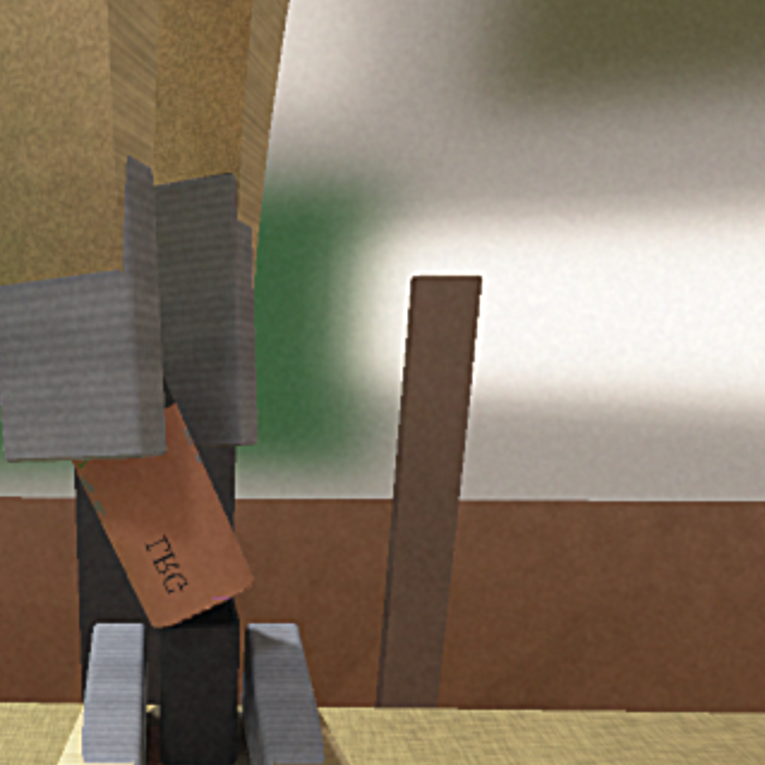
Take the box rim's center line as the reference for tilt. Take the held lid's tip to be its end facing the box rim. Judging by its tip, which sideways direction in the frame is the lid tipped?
Right
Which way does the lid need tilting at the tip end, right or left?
Left
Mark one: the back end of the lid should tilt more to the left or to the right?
right
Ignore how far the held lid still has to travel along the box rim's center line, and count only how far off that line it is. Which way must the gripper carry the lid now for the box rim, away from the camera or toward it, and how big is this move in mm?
Away from the camera, 2.3 mm.
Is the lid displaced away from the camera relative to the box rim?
No
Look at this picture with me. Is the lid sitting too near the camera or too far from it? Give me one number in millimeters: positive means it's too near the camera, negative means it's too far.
+2.3 mm
